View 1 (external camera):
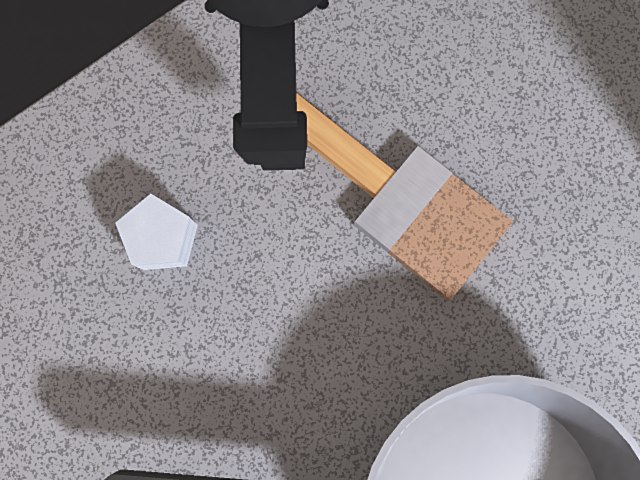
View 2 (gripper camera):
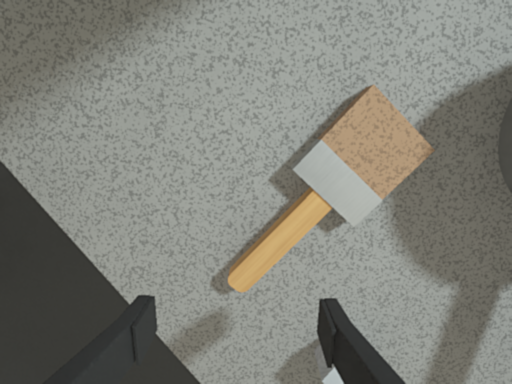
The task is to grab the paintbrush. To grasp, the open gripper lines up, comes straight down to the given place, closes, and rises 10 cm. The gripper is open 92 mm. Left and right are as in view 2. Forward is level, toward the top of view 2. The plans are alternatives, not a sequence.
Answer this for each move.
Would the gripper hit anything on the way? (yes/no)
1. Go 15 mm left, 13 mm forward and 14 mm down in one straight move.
no
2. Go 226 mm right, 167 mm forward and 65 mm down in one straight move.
yes
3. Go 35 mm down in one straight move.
no
